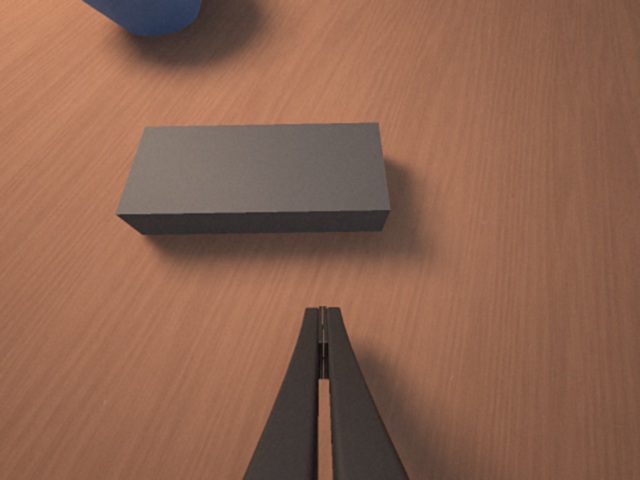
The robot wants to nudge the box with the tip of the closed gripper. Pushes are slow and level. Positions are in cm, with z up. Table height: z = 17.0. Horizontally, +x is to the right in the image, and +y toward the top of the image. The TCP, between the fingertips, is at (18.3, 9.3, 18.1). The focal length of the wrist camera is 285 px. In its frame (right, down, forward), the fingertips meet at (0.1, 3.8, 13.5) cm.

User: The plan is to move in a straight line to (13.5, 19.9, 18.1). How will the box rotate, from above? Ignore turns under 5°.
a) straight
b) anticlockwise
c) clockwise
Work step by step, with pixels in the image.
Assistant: The push goes from (322, 321) to (245, 149).
In the image, it goes mostly up.
The center of mass is at (261, 178).
The push's line passes through the center of mass.
Pushing up, through the center of mass, slides it with almost no turn.
Answer: a
